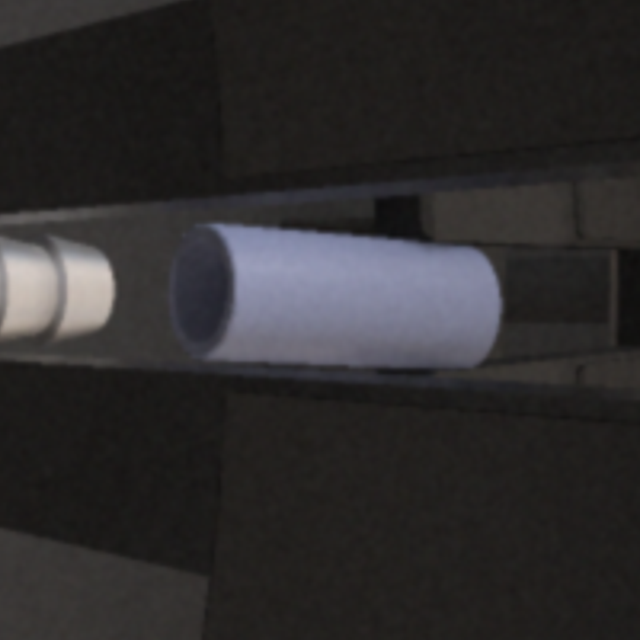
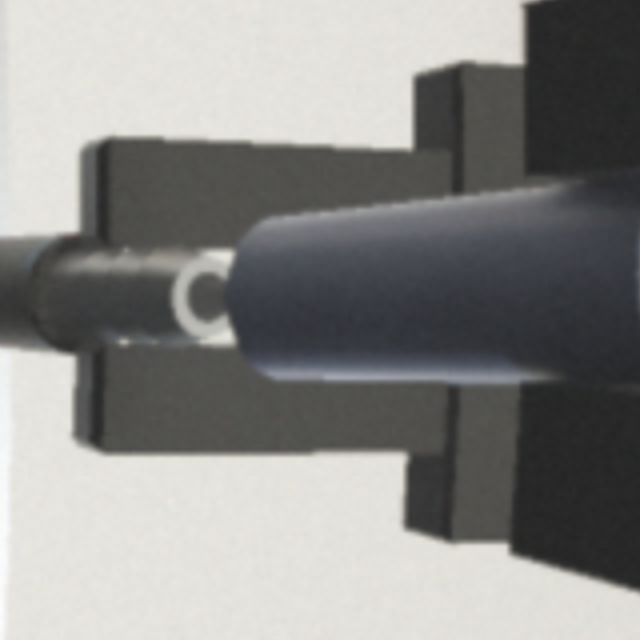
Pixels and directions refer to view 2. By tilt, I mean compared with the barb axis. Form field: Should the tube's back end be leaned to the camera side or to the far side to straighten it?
The back end should be leaned 8° to the camera side.
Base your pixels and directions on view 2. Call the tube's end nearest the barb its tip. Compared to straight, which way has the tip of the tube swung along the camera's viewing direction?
Toward the camera
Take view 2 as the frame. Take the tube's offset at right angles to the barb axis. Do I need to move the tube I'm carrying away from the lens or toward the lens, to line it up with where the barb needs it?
I need to move it away from the lens.
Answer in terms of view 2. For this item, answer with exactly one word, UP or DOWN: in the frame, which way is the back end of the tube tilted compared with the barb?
UP
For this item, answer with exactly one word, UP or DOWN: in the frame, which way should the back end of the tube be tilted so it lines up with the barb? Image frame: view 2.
DOWN
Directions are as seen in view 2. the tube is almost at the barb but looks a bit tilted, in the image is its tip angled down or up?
its tip is angled down.
